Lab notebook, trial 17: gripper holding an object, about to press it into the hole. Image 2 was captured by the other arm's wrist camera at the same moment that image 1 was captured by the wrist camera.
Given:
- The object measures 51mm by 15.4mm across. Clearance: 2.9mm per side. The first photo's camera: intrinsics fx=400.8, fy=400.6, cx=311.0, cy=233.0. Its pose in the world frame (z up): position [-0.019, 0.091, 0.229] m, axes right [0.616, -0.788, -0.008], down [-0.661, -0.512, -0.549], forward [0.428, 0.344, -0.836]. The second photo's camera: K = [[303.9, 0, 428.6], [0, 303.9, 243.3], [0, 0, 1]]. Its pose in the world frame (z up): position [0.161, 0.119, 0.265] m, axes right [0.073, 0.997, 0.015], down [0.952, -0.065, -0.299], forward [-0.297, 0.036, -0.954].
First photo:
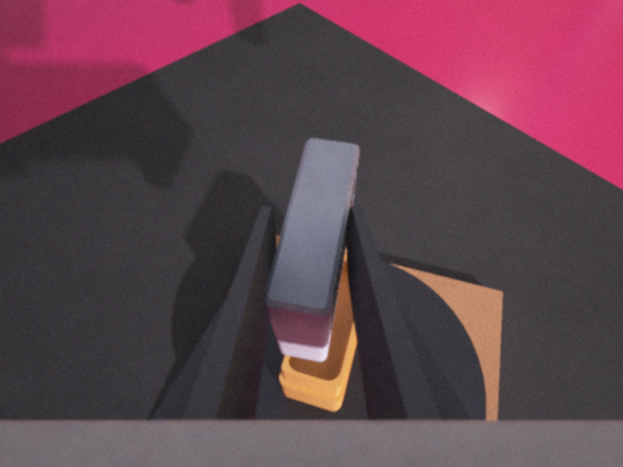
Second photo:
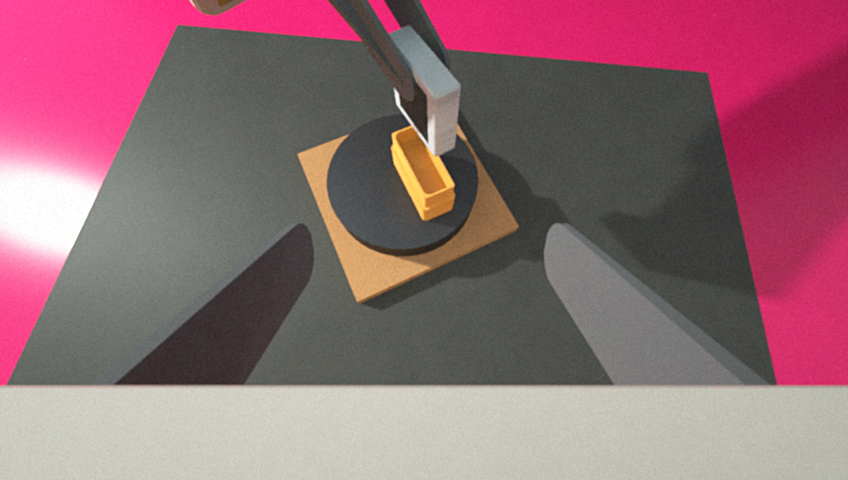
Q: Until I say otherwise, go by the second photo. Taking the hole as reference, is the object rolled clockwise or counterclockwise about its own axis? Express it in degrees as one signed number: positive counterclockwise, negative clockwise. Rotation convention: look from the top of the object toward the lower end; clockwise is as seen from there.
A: 5
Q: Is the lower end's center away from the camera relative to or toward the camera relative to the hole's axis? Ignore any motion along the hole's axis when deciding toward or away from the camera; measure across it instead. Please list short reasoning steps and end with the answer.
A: The second photo: lower end at (424, 125), hole at (422, 159)
The first photo: lower end at (317, 286), hole at (330, 308)
Let g be the gap along the axis, d the offset away from the second photo's camera, and s the offset to the right in the second photo
s ≈ 1.8 mm
In the second photo it looks 21.1 mm out along the axis: 0.54 g + 0.84 d - 0.01 s = 21.1
In the first photo it looks 7.3 mm out along the axis: 0.39 g - 0.75 d + 0.54 s = 7.3
Solving: g = 28.9 mm, d = 6.6 mm
So: away
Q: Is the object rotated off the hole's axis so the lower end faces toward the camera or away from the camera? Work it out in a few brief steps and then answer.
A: If it were straight, the object would be seen about 39° from end-on
It's seen about 41° from end-on
Its top leans 41 - 39 = 2° away from the camera, so its lower end points toward the camera
So: toward
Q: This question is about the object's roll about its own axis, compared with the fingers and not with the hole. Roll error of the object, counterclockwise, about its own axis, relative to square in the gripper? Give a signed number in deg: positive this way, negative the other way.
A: -11
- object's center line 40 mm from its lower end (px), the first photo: (316, 227)
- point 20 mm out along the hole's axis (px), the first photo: (332, 287)
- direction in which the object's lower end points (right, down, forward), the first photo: [0.01, 0.50, 0.86]
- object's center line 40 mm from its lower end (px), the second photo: (422, 70)
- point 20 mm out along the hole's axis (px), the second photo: (422, 142)
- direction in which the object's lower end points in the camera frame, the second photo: [0.02, 0.34, 0.94]
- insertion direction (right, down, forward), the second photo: [-0.01, 0.30, 0.95]
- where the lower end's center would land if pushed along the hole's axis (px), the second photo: (424, 151)
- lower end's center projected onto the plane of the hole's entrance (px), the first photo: (316, 317)
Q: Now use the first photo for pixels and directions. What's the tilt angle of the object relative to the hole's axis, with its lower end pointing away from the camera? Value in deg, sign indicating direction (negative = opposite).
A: 3
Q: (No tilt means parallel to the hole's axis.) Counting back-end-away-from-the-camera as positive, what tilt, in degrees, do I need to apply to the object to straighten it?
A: 3 degrees
